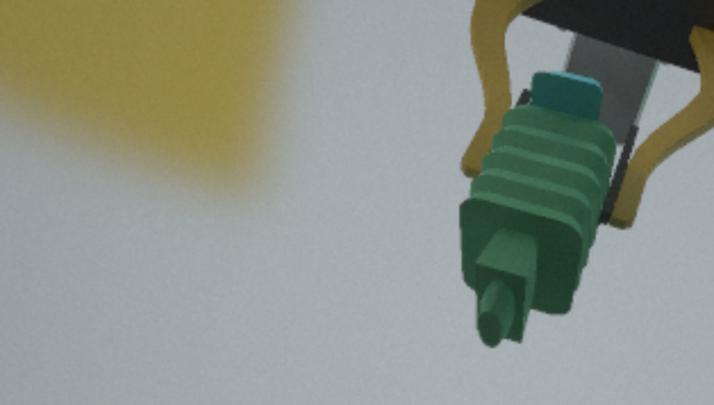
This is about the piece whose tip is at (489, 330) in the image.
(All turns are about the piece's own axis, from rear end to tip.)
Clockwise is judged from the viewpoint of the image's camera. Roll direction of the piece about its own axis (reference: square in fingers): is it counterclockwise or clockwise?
Counterclockwise
